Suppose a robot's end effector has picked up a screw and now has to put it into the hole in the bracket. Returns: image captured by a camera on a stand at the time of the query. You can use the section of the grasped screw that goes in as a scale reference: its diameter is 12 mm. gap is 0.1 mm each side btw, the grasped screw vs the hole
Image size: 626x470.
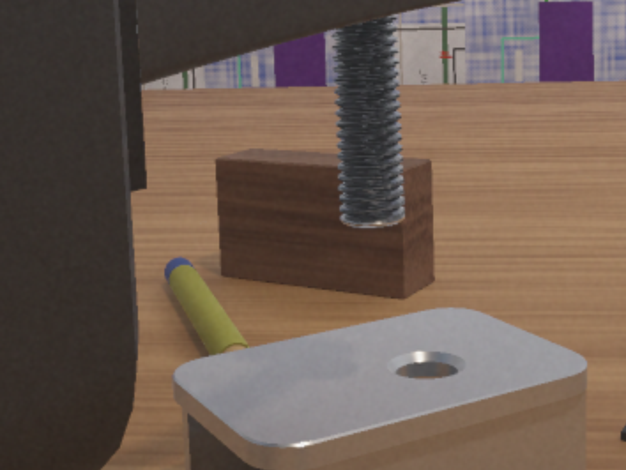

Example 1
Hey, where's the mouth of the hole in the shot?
(426, 364)

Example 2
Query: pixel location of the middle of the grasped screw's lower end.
(372, 219)

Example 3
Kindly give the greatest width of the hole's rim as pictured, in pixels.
63

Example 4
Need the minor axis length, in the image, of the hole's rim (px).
22

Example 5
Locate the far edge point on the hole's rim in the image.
(425, 354)

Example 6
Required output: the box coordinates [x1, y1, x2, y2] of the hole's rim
[395, 354, 458, 376]

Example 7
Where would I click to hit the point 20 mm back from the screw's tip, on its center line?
(367, 109)

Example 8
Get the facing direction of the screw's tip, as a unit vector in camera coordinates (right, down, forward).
[0.04, 0.98, 0.18]

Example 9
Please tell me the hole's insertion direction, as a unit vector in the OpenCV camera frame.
[0.03, 0.99, 0.14]

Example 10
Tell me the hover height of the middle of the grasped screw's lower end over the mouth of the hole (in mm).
32

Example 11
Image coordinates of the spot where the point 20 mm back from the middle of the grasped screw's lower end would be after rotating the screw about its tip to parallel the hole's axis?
(369, 108)

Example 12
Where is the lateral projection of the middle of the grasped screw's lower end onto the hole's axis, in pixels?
(422, 201)

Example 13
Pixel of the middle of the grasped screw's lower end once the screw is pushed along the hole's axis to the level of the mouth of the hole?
(378, 392)

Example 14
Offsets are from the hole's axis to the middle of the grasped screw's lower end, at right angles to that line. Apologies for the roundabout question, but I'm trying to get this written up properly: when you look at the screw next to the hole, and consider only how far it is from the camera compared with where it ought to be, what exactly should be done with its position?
Move it farther from the camera

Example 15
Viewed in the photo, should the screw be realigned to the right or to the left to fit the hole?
Right

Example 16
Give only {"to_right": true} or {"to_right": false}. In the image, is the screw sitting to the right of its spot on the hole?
{"to_right": false}
